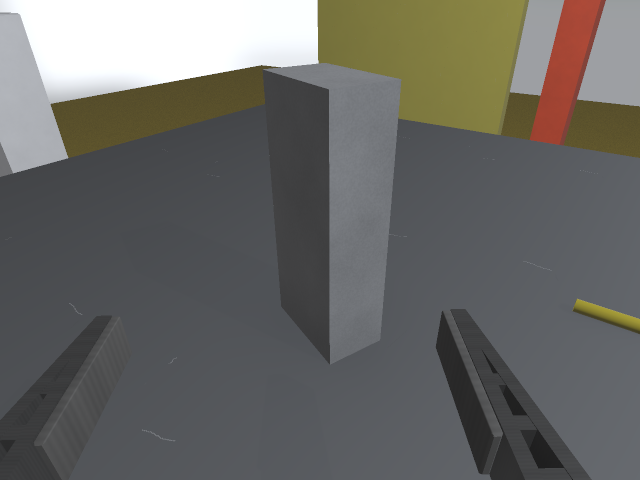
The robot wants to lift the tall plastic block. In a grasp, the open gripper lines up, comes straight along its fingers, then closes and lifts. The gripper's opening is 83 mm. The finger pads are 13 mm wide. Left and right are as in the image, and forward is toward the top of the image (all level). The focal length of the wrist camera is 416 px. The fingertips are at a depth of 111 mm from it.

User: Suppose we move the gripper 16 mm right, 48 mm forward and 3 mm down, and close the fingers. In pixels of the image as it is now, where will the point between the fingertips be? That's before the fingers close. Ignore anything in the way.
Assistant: (336, 247)

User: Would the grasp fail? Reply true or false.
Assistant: true

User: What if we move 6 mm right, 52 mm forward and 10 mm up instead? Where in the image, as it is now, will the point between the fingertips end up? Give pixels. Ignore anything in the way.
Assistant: (308, 208)
